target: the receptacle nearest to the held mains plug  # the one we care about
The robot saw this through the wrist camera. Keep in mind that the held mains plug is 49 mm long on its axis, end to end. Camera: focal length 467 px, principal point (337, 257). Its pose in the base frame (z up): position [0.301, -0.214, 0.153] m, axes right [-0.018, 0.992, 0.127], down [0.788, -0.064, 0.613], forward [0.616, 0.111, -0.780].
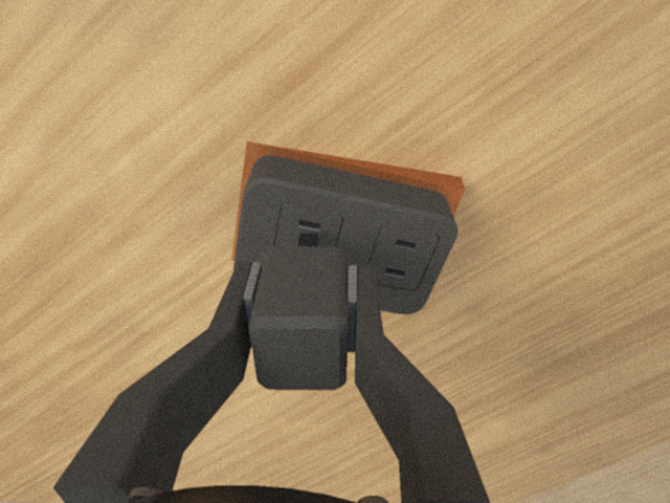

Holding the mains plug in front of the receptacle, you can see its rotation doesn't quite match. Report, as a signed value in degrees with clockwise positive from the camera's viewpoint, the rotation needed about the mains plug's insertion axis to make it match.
+13 degrees
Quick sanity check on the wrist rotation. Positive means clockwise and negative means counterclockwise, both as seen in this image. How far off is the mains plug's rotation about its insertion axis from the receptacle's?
-13°
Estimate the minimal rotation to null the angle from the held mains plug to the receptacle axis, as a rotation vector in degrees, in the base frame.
[0, 0, 0]
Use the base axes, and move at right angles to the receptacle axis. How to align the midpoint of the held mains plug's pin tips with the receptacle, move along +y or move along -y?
-y
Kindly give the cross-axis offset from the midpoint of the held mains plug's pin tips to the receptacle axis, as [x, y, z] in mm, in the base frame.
[-0.7, -1.5, -0.2]
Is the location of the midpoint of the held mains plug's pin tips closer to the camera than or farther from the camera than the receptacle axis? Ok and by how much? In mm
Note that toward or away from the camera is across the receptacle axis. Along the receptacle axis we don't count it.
0.6 mm farther
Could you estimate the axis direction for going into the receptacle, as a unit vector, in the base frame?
[0.03, 0.13, -0.99]
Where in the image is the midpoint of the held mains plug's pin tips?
(309, 249)
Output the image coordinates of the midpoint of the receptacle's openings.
(306, 240)
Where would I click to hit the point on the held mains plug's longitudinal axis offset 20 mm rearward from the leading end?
(306, 288)
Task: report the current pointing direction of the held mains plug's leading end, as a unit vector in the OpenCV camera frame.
[0.00, -0.59, 0.81]
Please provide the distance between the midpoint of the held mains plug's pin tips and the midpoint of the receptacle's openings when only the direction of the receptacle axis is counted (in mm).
4.6
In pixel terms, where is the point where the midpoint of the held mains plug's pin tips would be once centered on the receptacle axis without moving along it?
(305, 248)
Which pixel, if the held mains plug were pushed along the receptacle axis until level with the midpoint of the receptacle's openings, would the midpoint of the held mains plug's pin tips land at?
(310, 242)
